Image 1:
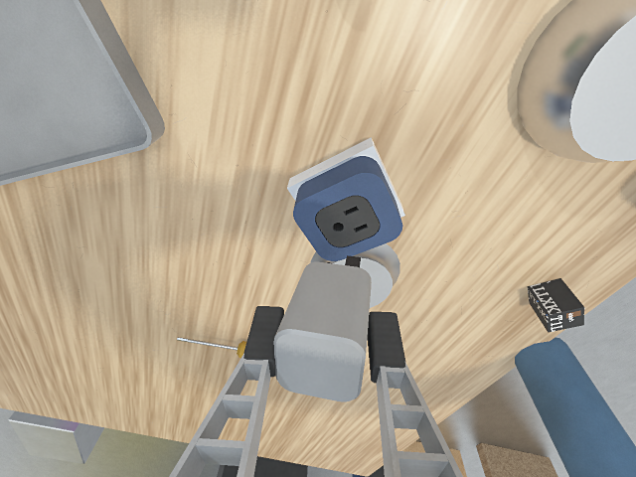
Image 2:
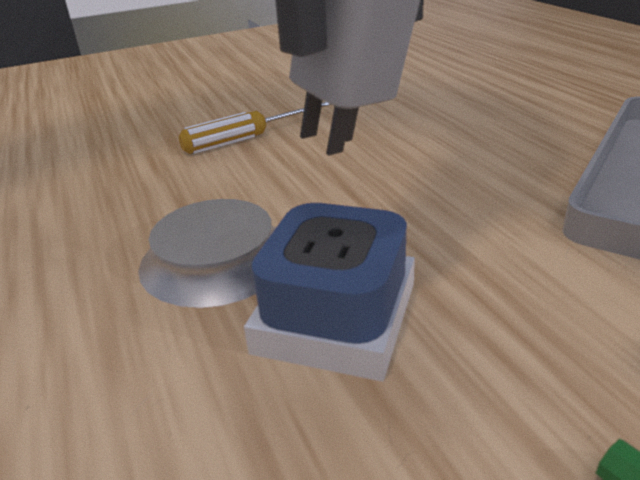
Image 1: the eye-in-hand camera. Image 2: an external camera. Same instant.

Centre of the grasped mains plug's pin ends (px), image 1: (341, 267)
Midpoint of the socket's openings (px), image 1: (347, 223)
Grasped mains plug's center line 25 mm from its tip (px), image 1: (333, 301)
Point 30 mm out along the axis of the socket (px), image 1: (349, 258)
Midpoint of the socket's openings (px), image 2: (330, 241)
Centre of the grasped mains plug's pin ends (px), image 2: (332, 142)
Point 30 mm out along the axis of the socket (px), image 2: (326, 165)
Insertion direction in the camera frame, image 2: [0.06, 0.83, 0.55]
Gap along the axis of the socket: 37 mm
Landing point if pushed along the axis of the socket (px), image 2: (337, 236)
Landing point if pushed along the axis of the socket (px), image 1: (341, 223)
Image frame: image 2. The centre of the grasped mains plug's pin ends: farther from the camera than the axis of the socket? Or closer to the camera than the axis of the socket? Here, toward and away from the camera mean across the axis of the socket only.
Farther
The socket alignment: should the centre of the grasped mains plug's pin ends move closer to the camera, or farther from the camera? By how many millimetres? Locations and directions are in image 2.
3 mm closer
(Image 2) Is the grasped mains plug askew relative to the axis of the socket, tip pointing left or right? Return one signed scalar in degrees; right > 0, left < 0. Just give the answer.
-12
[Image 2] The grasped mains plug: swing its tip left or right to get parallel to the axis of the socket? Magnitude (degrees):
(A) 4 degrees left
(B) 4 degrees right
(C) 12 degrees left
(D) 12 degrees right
D
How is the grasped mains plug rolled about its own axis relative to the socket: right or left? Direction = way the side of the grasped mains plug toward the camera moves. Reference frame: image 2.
Left
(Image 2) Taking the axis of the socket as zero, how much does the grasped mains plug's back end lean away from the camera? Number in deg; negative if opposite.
-1
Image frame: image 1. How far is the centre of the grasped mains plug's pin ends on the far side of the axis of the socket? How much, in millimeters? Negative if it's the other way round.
0
